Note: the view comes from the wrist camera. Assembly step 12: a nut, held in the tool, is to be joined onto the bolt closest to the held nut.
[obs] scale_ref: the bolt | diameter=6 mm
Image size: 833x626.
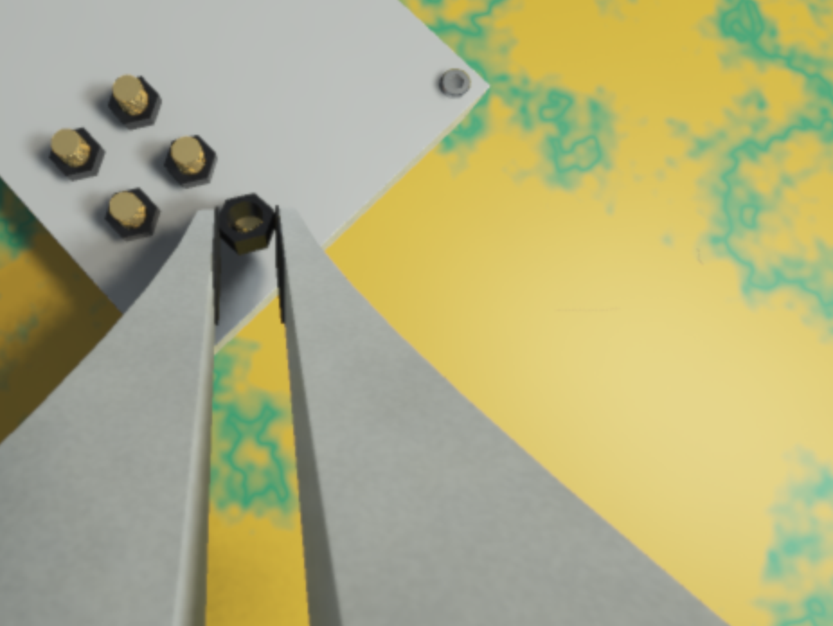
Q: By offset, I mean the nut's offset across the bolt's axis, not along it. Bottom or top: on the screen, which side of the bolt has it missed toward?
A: bottom

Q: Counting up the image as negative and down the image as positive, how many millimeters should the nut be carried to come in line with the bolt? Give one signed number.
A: -3.8 mm

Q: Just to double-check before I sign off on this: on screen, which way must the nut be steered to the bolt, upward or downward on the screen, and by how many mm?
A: Upward, 3.8 mm

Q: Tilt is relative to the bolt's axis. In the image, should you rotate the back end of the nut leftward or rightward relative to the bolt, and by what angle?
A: Rightward, 6.3°

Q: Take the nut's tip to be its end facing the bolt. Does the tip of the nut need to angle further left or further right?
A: Further left

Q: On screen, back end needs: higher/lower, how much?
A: Lower, 22.6°

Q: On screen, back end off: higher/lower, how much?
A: Higher, 22.6°
